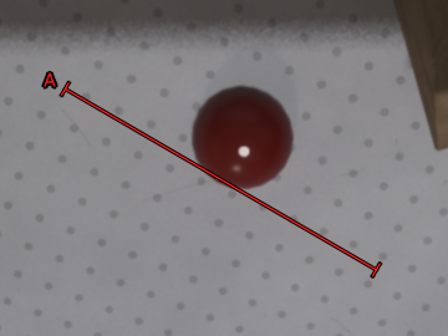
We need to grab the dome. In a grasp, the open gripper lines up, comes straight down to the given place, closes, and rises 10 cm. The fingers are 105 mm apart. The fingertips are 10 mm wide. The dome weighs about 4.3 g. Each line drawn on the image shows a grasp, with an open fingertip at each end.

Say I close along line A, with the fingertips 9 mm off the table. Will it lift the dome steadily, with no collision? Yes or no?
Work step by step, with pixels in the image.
Open fingertips: (65, 89) and (376, 269)
Way in: clear.
The fingers overlap it by 4 mm from their tips.
They meet a corner or a slope.
That's too steep for friction to hold.
Answer: No
